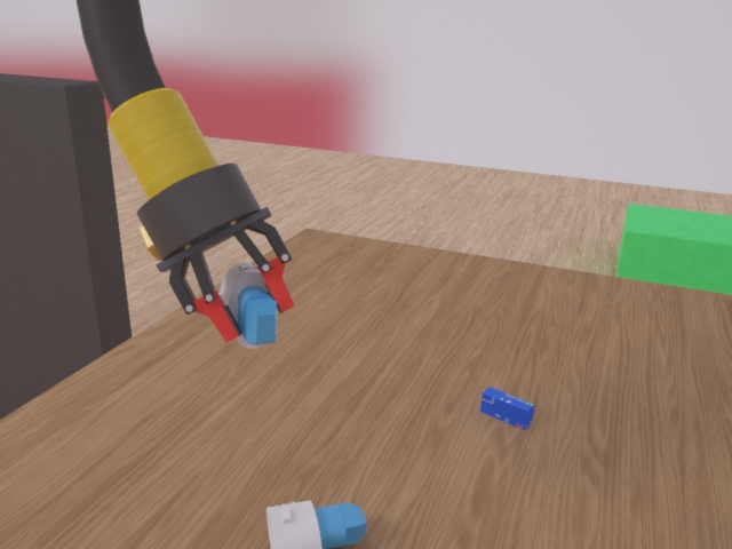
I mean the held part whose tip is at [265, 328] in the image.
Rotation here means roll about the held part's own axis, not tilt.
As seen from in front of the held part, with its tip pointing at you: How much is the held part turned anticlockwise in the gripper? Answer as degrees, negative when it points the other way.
-29.4
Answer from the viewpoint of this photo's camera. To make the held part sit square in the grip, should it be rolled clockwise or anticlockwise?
Anticlockwise
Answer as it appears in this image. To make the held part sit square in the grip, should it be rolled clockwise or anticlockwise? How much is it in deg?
Anticlockwise, 29.4 degrees
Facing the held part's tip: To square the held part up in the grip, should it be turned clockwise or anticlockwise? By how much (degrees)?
Anticlockwise, 29.4 degrees
